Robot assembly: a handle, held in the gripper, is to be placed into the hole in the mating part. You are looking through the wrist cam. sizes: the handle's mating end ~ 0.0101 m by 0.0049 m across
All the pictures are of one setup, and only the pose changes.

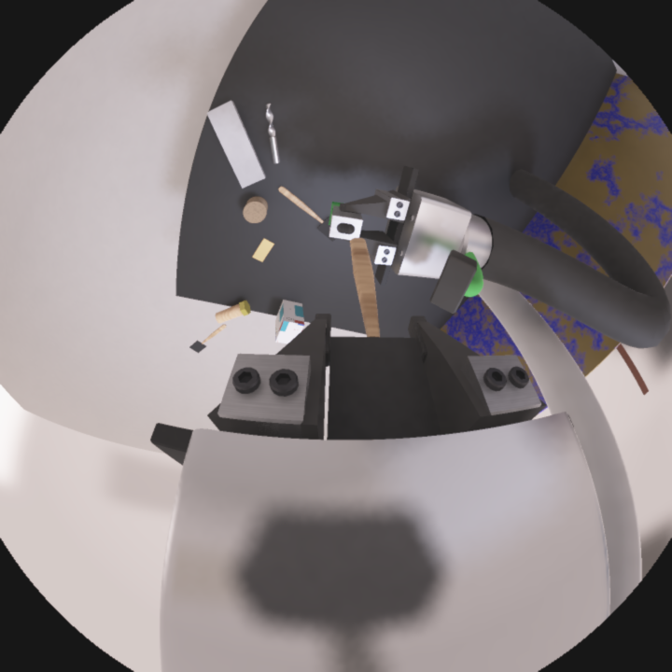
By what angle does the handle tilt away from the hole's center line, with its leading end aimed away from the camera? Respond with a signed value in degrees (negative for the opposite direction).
0

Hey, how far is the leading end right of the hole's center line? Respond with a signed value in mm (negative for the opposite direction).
7.0

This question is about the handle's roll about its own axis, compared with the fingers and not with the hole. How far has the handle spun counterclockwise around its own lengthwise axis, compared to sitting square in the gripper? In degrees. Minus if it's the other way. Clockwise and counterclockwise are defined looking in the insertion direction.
0
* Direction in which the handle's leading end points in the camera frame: [0.01, -0.68, 0.73]

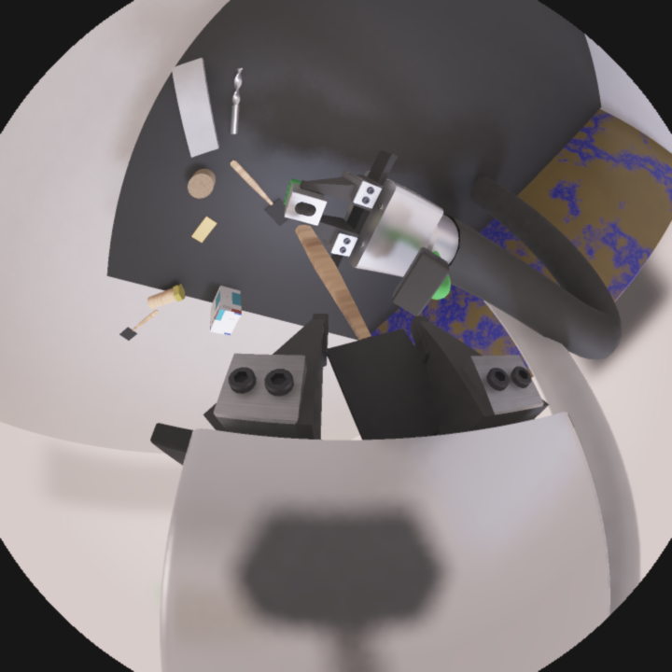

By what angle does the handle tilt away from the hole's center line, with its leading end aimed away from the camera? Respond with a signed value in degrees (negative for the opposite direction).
-5

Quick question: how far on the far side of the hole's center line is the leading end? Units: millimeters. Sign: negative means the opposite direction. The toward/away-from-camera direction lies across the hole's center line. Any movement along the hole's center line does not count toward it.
9.0

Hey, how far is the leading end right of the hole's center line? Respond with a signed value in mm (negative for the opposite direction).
-3.8

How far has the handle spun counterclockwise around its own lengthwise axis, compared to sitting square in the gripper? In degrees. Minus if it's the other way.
-1
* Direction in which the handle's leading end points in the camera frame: [-0.34, -0.73, 0.59]

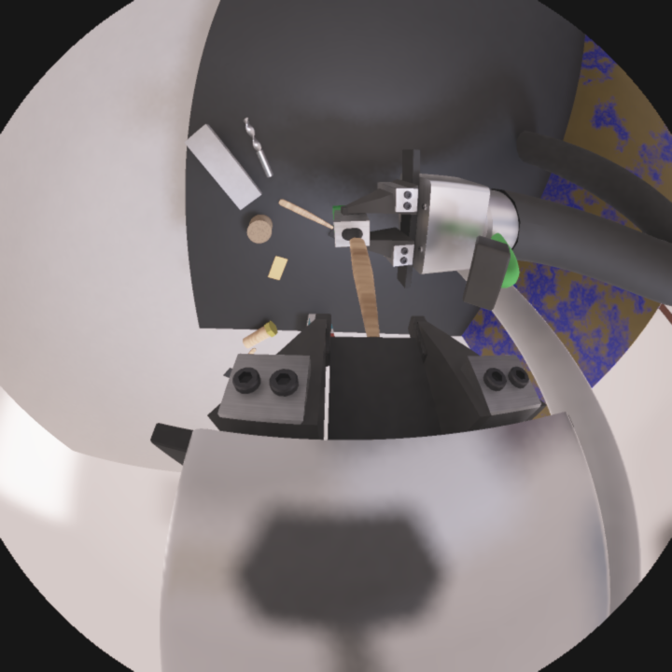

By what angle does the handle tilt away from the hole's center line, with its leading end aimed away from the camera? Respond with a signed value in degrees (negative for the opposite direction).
0

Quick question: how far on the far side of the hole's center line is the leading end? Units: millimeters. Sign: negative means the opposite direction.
4.3

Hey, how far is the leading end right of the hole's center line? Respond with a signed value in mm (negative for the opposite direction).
2.4

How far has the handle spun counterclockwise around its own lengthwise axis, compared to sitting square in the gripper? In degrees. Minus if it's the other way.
0
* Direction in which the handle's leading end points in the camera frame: [0.01, -0.68, 0.73]

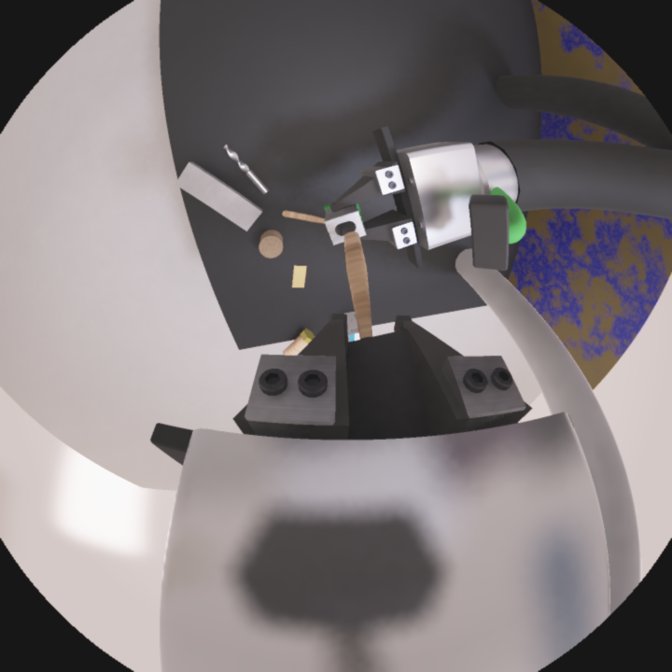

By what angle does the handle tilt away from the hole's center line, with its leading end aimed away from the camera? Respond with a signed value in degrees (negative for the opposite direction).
-2

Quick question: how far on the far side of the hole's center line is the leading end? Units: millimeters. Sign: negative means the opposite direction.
3.8

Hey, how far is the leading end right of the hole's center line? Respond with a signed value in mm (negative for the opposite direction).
3.1

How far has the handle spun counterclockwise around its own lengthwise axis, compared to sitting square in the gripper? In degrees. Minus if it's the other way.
18
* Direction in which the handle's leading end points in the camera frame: [-0.01, -0.72, 0.70]

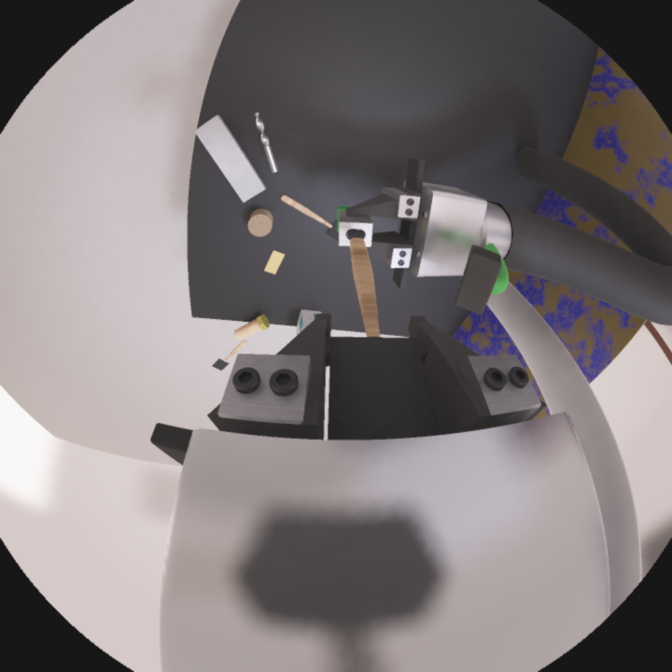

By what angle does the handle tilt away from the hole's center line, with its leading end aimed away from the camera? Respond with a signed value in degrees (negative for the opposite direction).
0

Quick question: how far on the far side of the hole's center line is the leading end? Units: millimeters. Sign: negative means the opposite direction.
0.0

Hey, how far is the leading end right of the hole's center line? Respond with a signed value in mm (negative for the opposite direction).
0.0

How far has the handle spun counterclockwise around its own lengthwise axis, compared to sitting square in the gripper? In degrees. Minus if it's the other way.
0
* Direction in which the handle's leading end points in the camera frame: [0.01, -0.68, 0.73]
